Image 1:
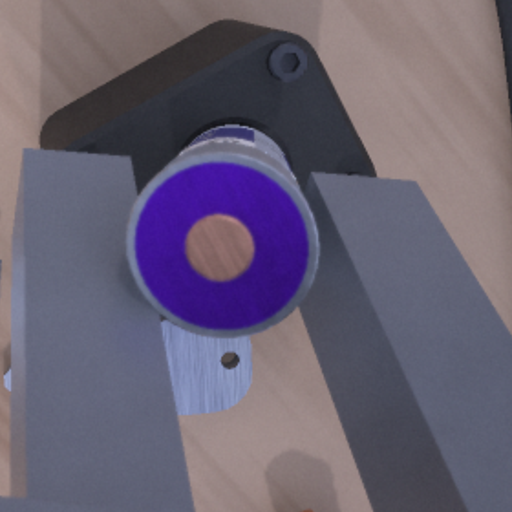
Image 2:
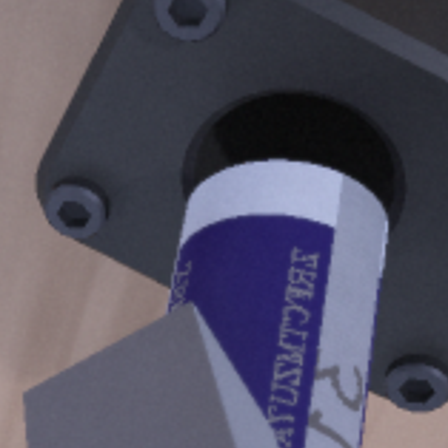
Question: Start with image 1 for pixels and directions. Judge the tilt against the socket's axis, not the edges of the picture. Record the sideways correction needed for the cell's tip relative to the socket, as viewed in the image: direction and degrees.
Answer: Left, 16°
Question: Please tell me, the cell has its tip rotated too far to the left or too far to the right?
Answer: Too far to the right.
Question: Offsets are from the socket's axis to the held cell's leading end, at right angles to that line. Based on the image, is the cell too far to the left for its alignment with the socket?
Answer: Yes
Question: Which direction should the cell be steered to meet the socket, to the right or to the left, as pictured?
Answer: It should be steered to the right.
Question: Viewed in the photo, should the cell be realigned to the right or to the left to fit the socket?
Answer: Right
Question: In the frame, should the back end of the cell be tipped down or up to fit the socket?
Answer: down
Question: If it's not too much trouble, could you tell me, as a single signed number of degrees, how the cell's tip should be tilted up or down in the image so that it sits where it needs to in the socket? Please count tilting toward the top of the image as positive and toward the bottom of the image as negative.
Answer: +7°
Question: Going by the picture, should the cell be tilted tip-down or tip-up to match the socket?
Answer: tip-up
